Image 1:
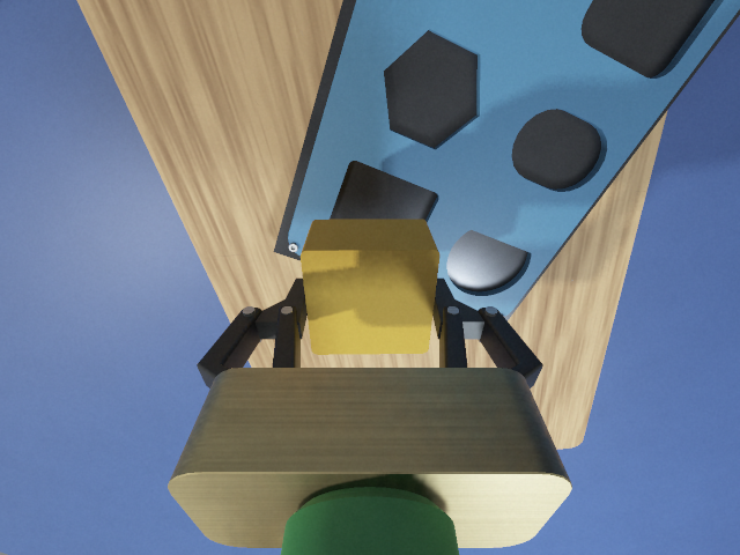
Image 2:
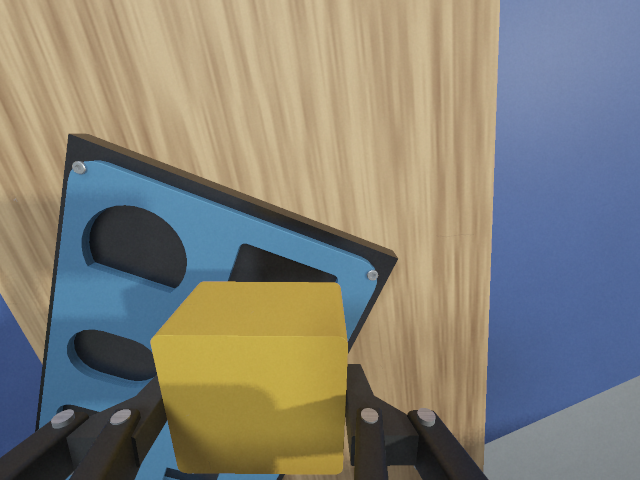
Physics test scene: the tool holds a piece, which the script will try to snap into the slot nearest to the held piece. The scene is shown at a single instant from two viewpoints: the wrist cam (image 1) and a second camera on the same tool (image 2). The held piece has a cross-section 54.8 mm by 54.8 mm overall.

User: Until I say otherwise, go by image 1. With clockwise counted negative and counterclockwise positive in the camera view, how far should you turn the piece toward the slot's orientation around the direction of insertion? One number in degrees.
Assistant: -22°
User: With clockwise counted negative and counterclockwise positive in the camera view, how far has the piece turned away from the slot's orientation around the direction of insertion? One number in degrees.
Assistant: +22°
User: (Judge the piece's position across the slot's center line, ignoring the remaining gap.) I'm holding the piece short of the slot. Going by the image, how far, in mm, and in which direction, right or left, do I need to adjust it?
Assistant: 6 mm, right
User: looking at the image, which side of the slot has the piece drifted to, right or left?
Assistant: left
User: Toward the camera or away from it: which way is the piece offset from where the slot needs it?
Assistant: Away
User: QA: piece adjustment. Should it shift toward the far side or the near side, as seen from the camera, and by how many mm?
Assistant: Near side, 9 mm
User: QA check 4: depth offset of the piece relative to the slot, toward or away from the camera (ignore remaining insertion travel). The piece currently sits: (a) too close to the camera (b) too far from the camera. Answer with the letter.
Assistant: b
